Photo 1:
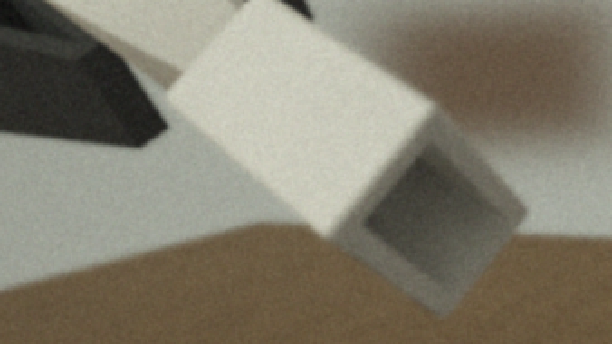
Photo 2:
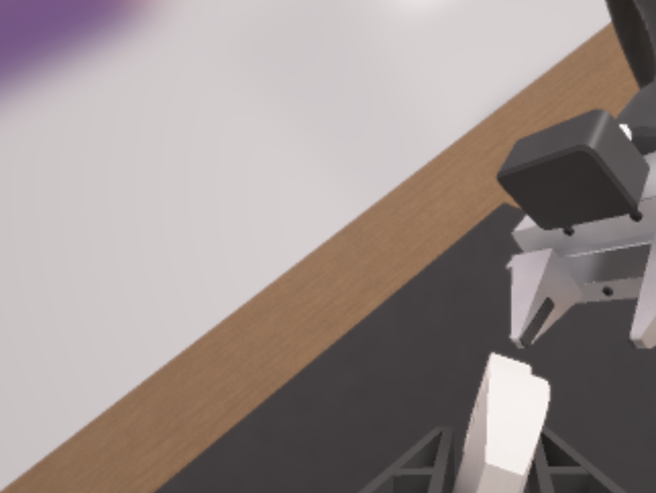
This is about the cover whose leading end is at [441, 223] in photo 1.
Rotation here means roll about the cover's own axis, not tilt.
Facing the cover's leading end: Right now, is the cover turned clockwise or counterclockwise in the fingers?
Counterclockwise
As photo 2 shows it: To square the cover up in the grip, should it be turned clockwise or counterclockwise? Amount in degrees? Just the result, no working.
18° counterclockwise
